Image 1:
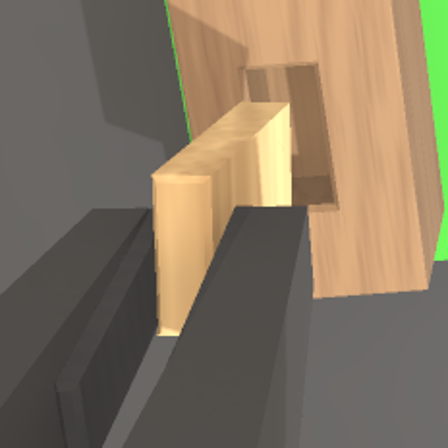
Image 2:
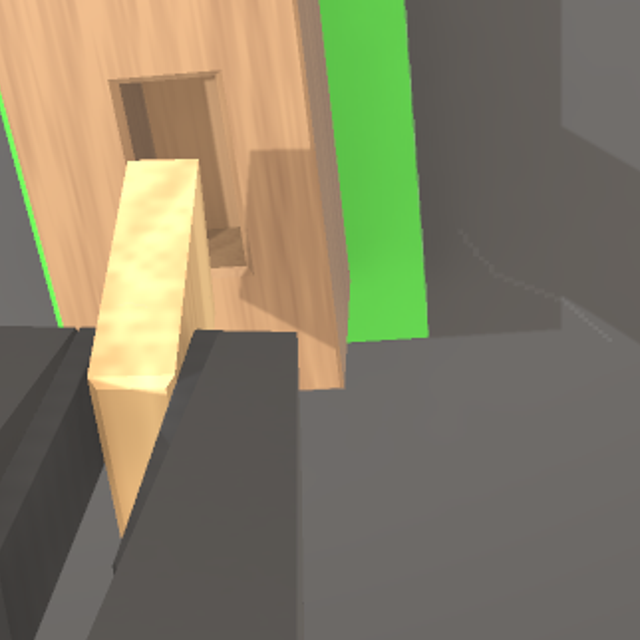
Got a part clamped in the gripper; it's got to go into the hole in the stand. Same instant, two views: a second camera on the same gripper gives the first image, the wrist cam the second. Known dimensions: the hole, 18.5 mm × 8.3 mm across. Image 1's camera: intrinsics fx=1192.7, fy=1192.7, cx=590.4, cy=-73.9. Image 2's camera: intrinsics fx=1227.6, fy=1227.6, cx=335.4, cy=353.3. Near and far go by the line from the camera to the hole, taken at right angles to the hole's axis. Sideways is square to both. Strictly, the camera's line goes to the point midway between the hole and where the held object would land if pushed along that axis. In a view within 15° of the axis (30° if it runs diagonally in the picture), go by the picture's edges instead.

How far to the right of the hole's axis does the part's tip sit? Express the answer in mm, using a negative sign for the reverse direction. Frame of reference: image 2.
0.6
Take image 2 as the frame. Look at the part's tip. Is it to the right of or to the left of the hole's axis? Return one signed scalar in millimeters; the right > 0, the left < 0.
0.6
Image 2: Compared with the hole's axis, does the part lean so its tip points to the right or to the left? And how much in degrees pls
6° left
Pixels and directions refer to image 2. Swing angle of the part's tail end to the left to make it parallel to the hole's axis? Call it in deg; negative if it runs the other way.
6
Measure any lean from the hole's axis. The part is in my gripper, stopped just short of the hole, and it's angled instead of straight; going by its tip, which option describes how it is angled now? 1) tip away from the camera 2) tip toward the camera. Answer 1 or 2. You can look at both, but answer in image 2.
2
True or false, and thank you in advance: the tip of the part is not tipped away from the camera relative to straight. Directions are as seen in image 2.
True
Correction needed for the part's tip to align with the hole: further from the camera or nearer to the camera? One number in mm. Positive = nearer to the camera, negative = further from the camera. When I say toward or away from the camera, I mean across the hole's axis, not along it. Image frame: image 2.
0.6
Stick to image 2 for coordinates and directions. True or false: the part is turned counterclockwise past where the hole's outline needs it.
False
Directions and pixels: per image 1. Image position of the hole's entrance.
(289, 140)
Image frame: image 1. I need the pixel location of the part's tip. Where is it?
(268, 167)
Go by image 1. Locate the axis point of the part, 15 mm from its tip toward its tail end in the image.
(222, 215)
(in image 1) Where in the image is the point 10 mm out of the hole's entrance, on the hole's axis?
(269, 178)
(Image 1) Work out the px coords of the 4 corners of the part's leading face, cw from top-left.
(248, 105), (286, 106), (288, 229), (251, 228)
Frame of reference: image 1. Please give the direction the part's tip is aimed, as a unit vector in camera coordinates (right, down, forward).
[0.04, -0.13, 0.99]
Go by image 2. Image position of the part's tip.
(174, 236)
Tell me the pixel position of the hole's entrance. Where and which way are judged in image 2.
(184, 182)
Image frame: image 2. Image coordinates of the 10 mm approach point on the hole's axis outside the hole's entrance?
(167, 236)
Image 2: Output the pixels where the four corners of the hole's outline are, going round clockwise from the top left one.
(117, 87), (214, 78), (245, 269), (157, 275)
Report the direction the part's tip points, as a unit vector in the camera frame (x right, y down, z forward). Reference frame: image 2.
[-0.02, -0.67, 0.74]
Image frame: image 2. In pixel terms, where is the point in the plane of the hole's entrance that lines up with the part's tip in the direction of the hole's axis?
(188, 189)
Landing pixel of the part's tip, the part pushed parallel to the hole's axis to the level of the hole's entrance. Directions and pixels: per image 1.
(286, 134)
